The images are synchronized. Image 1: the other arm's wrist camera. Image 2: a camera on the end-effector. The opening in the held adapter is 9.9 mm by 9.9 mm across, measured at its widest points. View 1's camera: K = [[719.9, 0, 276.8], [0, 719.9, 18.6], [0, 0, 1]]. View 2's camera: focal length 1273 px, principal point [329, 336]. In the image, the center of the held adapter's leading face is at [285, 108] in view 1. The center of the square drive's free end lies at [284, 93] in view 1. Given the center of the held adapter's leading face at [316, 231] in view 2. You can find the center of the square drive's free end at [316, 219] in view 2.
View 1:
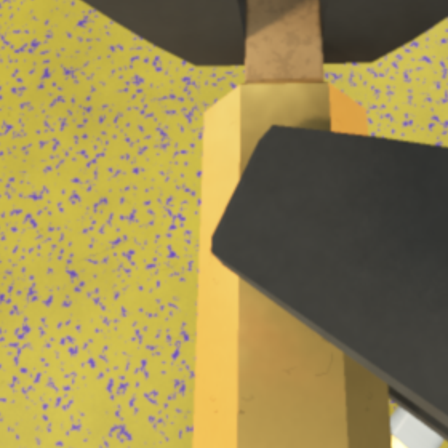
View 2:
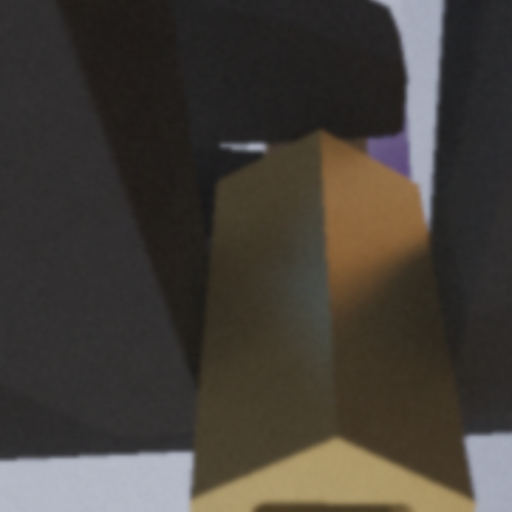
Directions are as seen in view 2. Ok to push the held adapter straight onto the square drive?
Yes. It's lined up and straight, so guide it straight on.

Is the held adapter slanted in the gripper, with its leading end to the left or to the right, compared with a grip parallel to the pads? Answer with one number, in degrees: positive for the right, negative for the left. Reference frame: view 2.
0
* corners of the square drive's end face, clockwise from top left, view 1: [244, 79], [324, 77], [321, 106], [248, 107]
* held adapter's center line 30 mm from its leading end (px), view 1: [290, 379]
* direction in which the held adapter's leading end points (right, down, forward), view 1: [-0.02, -0.88, 0.47]
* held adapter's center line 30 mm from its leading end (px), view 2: [326, 454]
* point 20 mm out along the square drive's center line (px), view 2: [321, 351]
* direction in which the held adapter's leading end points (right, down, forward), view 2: [-0.03, -0.58, 0.81]
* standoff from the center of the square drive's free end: 2.0 mm
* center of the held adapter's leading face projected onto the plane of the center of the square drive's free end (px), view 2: [316, 219]
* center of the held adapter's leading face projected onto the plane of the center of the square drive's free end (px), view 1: [284, 93]

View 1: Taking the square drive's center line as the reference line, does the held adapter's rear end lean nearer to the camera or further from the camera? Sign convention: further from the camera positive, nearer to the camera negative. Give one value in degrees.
0
